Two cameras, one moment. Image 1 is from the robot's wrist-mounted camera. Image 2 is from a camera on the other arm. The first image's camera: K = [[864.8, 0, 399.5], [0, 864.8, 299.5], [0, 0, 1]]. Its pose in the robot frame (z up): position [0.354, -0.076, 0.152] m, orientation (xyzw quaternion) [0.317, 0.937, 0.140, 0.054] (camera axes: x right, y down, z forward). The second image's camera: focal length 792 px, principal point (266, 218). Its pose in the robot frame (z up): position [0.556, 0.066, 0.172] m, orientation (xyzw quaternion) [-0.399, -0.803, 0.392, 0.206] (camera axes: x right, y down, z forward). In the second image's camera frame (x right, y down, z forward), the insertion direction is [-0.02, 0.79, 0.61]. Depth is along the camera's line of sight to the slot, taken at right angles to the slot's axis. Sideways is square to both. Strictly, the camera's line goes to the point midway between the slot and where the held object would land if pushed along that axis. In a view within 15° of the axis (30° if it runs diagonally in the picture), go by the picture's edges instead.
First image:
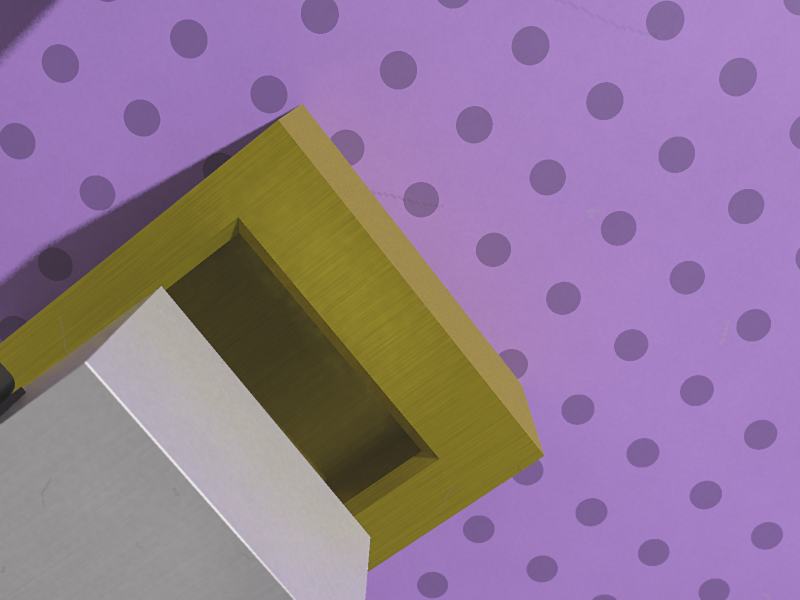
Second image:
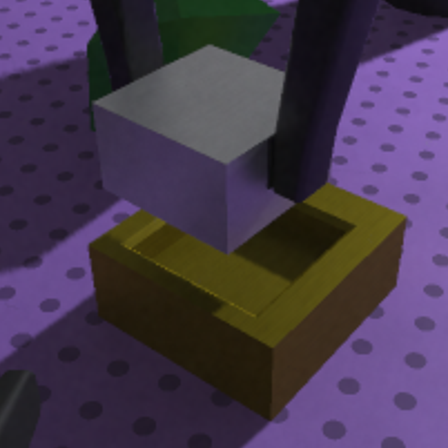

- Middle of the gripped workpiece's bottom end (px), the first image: (143, 503)
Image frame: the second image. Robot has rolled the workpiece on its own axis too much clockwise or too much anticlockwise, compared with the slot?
clockwise
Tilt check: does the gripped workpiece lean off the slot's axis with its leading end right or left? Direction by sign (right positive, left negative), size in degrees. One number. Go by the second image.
0
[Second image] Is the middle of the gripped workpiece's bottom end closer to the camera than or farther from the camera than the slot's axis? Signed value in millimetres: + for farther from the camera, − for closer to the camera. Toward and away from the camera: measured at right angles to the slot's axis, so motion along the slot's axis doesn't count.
-2.3
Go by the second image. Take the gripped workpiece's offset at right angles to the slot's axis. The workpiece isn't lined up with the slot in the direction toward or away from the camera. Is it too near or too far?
Too near
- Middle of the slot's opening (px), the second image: (240, 234)
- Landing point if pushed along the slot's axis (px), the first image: (181, 436)
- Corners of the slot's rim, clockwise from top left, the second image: (130, 243), (229, 173), (347, 226), (255, 310)
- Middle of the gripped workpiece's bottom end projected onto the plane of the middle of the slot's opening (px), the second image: (220, 240)
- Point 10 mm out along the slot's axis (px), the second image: (240, 207)
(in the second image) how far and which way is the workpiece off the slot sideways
6.0 mm left
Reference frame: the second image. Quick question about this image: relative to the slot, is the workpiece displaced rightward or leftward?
It's displaced leftward.
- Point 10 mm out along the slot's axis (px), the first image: (207, 461)
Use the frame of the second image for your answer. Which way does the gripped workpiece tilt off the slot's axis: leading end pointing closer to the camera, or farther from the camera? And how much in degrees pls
0 degrees
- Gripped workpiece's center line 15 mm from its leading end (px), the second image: (217, 135)
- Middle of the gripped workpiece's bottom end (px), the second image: (218, 182)
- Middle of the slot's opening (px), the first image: (221, 431)
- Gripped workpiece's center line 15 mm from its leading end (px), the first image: (106, 568)
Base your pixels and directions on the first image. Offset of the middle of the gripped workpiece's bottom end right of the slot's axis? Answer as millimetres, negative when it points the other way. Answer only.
-5.2
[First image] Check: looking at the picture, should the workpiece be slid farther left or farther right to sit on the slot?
Farther right
